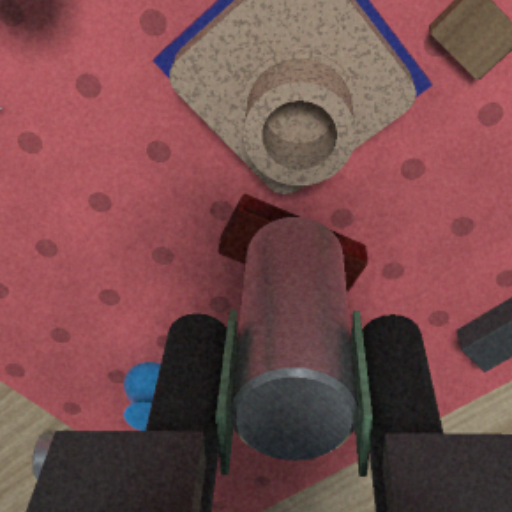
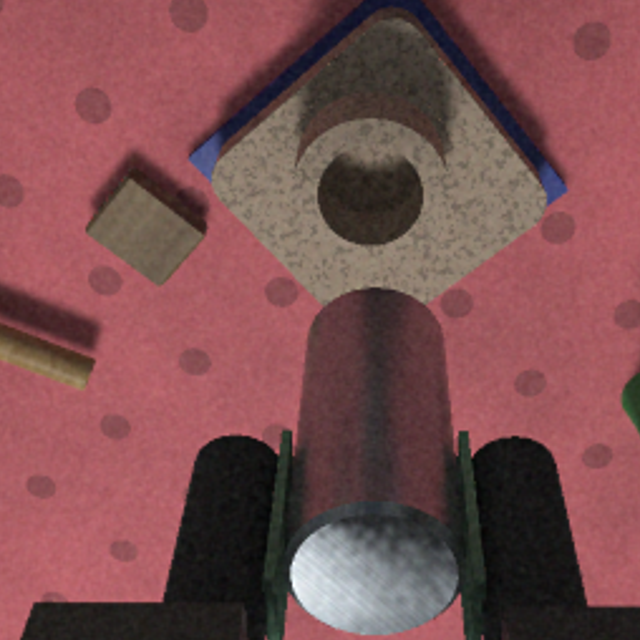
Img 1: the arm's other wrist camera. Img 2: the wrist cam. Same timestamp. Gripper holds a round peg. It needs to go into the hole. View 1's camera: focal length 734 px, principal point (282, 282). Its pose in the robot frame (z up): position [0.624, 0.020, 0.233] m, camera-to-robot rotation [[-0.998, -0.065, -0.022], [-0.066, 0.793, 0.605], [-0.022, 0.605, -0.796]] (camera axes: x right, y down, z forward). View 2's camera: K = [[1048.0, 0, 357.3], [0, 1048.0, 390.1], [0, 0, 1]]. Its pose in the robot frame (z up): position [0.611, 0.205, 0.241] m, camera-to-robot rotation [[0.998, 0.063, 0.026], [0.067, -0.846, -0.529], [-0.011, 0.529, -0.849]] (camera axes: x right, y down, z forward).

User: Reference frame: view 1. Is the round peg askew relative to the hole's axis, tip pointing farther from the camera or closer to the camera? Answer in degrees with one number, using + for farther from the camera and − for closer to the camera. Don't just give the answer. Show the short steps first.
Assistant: If it were straight, the round peg would be seen about 35° from end-on
It's seen about 33° from end-on
Its rear end leans 35 - 33 = 2° closer to the camera, so its tip points farther from the camera
So: 2
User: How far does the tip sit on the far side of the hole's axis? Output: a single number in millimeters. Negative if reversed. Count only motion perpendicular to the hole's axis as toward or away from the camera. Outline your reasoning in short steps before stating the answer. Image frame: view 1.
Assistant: View 1: tip at (294, 256), hole at (299, 136)
View 2: tip at (375, 344), hole at (370, 196)
Let g be the gap along the axis, d the offset away from view 1's camera, and s the offset to the right in view 1
s ≈ -0.9 mm
In view 1 it looks 28.0 mm out along the axis: 0.44 g + 0.9 d = 28.0
In view 2 it looks 24.1 mm out along the axis: 0.37 g - 0.93 d = 24.1
Solving: g = 64.3 mm, d = -0.3 mm
So: -0.3
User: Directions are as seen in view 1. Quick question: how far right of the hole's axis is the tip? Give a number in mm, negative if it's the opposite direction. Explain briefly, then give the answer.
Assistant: Tip at (294, 256), hole at (299, 136)
Gap along the axis ≈ 64.8 mm
Pushed straight in, it lands at (296, 135)
Its miss has a component of 2.9 px left
Scale that way ≈ 3.25 px/mm
Offset = 2.9 / 3.25 = 0.9 mm
So: -0.9
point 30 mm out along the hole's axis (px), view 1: (299, 185)
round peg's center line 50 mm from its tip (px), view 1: (294, 405)
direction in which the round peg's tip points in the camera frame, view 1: [0.02, -0.57, 0.82]
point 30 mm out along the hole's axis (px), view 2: (370, 254)
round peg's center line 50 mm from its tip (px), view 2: (374, 555)
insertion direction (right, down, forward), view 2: [0.01, -0.53, 0.85]
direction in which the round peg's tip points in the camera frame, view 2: [0.02, -0.57, 0.82]
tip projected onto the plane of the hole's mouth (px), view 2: (374, 198)
